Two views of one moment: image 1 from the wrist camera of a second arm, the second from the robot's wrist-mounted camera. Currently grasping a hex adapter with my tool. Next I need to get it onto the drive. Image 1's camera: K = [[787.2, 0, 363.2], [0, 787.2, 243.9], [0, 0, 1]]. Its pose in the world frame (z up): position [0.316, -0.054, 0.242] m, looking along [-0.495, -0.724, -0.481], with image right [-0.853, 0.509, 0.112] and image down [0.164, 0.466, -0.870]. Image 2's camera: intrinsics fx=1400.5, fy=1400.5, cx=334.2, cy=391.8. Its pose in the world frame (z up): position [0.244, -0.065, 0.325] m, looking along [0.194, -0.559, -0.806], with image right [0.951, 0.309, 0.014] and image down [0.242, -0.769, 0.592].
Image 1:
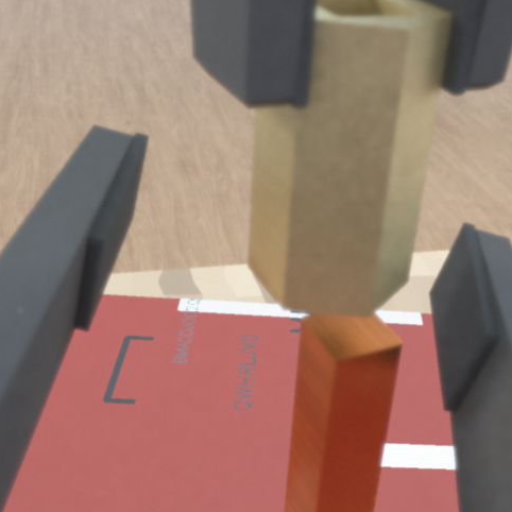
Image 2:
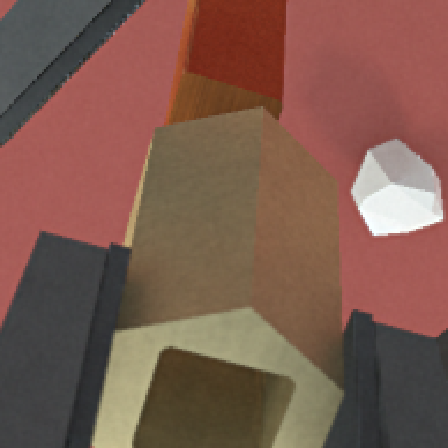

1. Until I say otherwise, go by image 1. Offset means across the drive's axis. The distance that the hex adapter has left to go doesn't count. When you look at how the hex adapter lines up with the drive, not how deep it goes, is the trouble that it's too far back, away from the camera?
Yes
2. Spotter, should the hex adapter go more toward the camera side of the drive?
Yes
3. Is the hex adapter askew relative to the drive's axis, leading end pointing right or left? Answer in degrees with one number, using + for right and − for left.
0
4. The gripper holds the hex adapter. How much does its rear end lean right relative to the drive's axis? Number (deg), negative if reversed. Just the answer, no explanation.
0
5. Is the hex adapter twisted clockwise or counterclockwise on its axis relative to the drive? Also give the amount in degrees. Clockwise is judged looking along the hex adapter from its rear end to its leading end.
1° counterclockwise
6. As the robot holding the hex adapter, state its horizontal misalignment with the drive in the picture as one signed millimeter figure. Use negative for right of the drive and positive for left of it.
+4.7 mm
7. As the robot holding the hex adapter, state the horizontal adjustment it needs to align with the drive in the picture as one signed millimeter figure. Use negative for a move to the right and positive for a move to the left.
-4.7 mm
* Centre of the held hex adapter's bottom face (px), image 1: (328,276)
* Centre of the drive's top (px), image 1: (351,329)
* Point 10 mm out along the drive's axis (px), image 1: (358,277)
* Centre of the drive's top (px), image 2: (219,132)
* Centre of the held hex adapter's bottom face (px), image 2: (232,199)
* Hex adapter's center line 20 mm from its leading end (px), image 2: (224,288)
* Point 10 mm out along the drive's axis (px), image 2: (215,170)
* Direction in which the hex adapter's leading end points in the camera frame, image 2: [-0.01, -0.59, 0.81]
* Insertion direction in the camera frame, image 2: [-0.01, -0.59, 0.81]
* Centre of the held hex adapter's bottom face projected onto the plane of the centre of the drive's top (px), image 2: (235,166)
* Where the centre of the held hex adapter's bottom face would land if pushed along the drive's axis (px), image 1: (323,321)
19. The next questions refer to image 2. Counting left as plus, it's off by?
-2.4 mm
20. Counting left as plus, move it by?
2.4 mm
